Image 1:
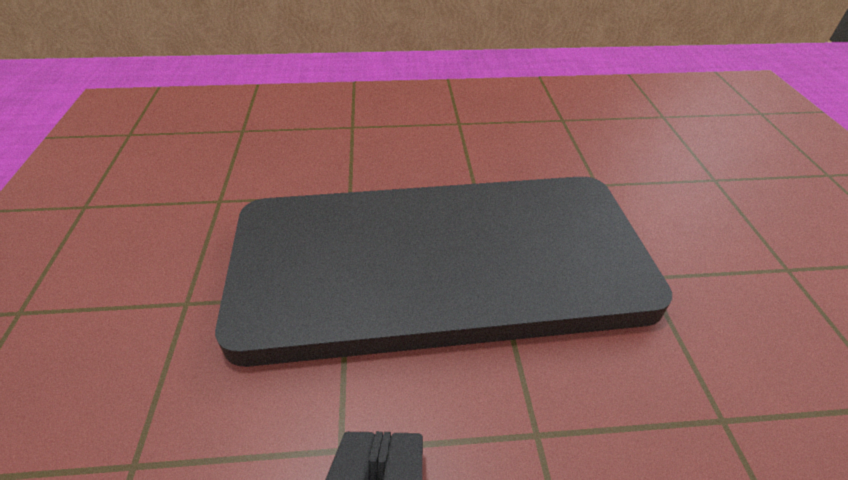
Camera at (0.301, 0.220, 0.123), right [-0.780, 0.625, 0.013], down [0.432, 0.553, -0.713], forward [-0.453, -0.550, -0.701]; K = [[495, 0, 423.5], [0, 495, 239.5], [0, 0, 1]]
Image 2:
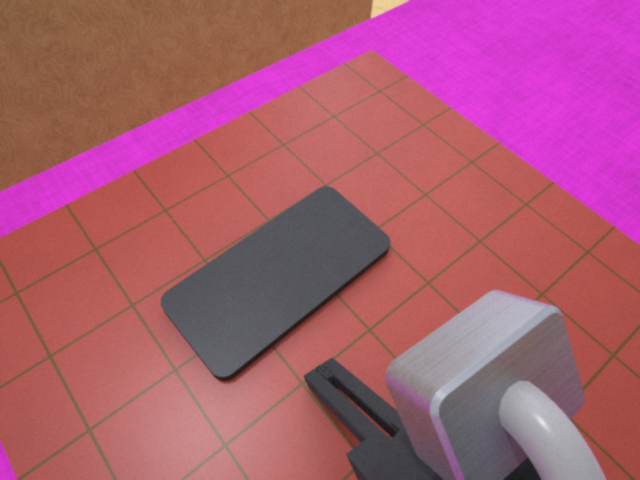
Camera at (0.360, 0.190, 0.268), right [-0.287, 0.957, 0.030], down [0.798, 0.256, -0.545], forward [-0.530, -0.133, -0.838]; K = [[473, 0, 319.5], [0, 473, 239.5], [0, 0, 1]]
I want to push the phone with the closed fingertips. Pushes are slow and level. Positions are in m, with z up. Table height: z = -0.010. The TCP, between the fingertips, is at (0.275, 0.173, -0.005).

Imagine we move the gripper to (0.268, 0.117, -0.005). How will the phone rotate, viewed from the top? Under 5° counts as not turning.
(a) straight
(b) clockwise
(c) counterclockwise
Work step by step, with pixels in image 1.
The push goes from (383, 450) to (300, 303).
In image 1, it goes mostly up.
The center of mass is at (440, 256).
The push's line passes left of the center of mass.
Pushing up, left of the center of mass, turns it clockwise.
Answer: b
